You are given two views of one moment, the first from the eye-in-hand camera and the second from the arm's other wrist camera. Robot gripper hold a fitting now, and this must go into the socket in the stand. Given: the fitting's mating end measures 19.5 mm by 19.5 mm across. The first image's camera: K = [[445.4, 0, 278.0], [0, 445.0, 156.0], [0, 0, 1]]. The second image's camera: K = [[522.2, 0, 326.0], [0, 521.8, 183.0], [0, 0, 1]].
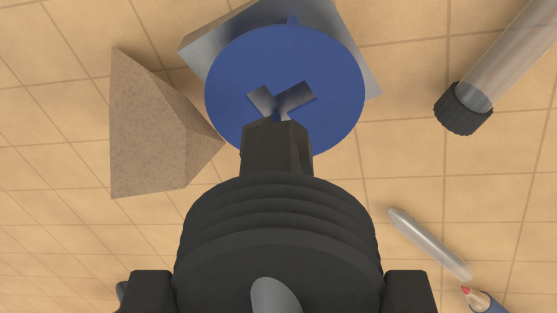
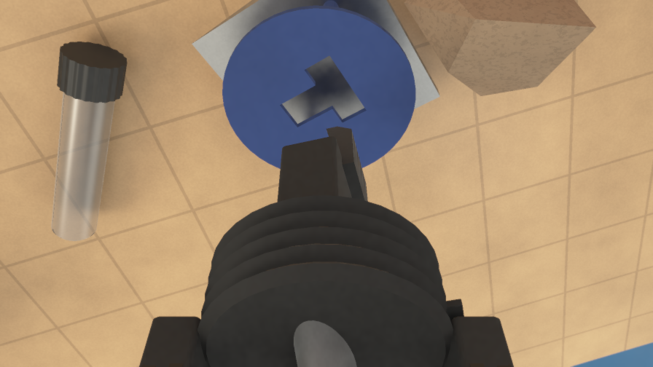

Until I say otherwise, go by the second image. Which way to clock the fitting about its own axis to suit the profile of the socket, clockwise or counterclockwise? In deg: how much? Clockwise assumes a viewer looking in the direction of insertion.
counterclockwise, 18 degrees
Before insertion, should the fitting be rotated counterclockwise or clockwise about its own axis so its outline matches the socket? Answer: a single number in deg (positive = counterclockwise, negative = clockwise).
18
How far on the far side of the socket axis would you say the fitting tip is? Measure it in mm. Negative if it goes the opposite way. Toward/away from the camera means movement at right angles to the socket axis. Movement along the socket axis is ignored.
3
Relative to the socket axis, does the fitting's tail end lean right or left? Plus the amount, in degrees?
right, 1 degree
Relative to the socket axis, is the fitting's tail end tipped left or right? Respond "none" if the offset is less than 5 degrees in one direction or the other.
none
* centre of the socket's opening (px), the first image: [285, 103]
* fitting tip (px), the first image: [280, 126]
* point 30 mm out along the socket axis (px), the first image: [287, 155]
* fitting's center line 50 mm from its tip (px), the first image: [279, 243]
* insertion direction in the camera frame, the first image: [-0.01, -0.66, 0.75]
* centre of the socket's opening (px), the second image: [318, 100]
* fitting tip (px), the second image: [324, 143]
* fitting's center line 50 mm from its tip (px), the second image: [325, 281]
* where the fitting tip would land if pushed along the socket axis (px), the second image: [324, 109]
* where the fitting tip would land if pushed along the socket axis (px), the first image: [279, 95]
